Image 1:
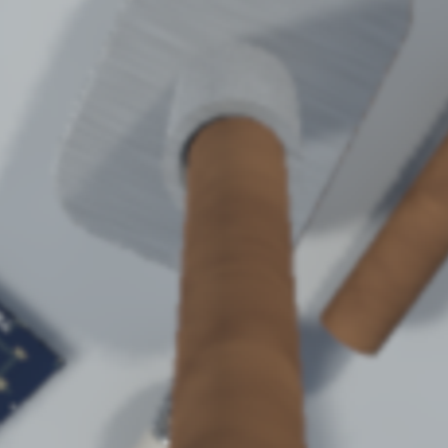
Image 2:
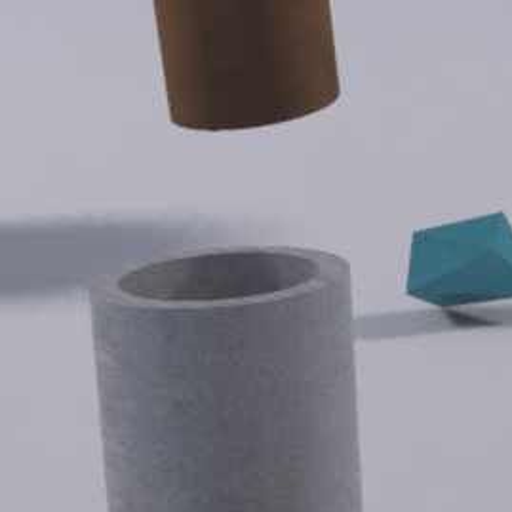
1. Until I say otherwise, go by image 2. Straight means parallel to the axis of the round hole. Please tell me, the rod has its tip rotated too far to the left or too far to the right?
Too far to the right.

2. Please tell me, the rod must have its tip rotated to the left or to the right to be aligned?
To the left.

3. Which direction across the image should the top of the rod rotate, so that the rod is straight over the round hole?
Right

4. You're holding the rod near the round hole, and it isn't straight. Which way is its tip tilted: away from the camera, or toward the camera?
away

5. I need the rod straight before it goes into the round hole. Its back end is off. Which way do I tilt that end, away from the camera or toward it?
Away from the camera.

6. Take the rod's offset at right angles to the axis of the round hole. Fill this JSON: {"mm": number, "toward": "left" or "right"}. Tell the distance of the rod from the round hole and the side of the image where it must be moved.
{"mm": 3.7, "toward": "left"}

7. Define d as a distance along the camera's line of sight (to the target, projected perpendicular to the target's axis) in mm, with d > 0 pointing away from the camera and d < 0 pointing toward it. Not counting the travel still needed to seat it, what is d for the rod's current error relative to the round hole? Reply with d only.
3.4

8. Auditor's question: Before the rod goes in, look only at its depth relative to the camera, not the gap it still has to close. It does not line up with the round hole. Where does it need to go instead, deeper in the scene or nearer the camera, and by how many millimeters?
Nearer the camera, 3.4 mm

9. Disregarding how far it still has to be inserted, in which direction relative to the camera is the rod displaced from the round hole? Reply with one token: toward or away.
away
